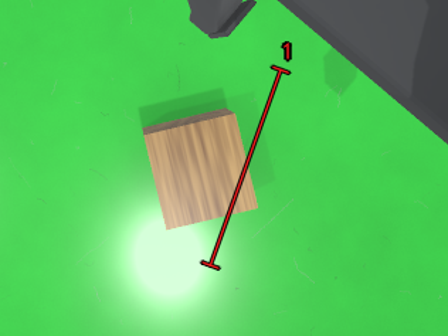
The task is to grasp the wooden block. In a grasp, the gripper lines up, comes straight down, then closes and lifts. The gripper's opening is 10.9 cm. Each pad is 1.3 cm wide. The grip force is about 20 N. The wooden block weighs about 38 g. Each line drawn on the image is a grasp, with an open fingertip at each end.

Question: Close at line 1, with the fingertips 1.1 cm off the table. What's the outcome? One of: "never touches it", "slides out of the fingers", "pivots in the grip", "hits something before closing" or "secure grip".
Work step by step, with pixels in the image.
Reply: Open fingertips: [210, 265] and [280, 69]
Way in: clear.
The fingers overlap it by 1.7 cm from their tips.
They meet a corner or a slope.
That's too steep for friction to hold.
Answer: slides out of the fingers
